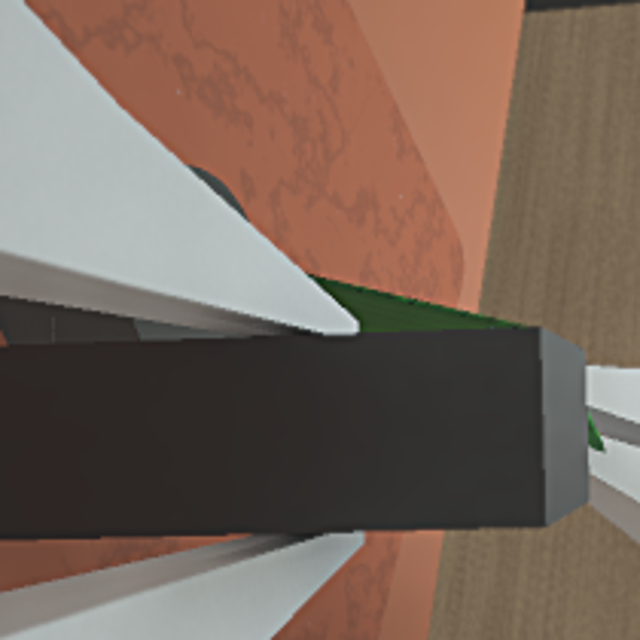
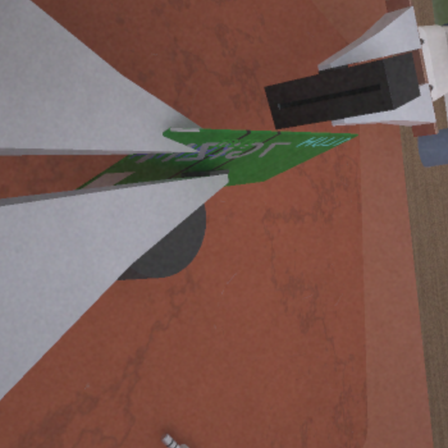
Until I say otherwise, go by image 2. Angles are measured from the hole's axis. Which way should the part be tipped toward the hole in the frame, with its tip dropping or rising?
rising
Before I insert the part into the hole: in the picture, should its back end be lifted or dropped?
Dropped
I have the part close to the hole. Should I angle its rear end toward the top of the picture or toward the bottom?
Bottom
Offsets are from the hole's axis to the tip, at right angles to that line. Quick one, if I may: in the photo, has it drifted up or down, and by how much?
Down, 21.8 mm
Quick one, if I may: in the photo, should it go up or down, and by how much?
Up, 21.8 mm
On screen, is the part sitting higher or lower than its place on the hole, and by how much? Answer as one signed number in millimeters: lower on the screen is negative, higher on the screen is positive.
-21.8 mm
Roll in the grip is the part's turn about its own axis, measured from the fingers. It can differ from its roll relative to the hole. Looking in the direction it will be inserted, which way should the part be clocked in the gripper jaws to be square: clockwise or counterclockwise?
Clockwise
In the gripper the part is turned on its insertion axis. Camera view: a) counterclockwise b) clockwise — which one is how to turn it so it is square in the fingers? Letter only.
b
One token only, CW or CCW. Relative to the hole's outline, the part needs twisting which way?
CW
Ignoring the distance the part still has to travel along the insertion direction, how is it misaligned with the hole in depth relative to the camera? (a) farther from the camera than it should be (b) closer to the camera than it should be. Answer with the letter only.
a
